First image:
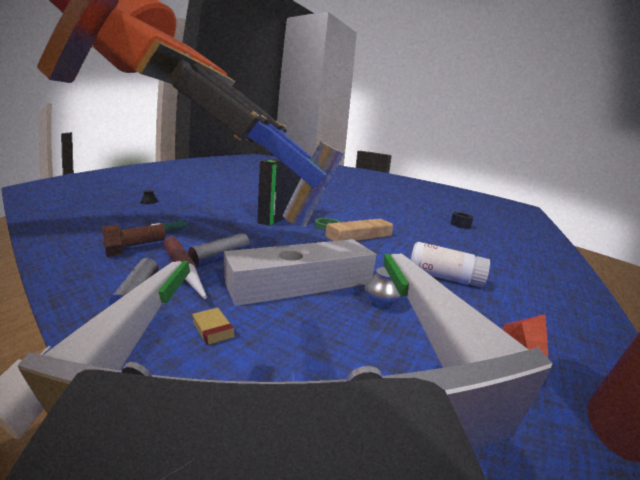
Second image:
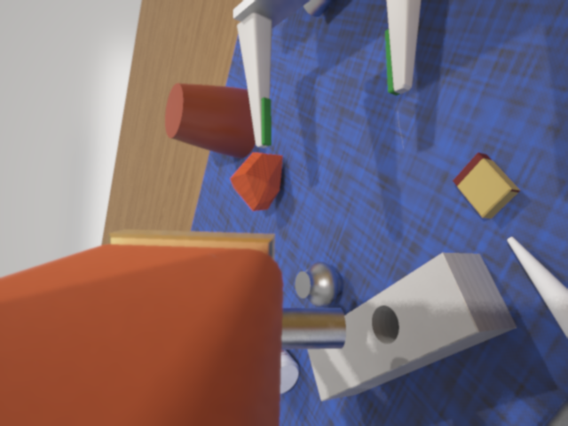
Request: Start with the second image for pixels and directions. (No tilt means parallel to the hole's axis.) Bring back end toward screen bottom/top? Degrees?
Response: Toward screen bottom, 4°
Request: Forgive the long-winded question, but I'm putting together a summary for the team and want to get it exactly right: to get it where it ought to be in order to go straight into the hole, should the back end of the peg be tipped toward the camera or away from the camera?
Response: Toward
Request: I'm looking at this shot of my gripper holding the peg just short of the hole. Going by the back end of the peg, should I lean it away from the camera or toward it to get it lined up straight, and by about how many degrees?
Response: Toward the camera, 22°
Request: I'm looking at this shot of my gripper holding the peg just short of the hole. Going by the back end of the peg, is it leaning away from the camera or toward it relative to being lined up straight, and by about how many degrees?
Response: Away from the camera, 22°
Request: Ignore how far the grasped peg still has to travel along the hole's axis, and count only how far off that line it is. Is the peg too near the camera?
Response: No
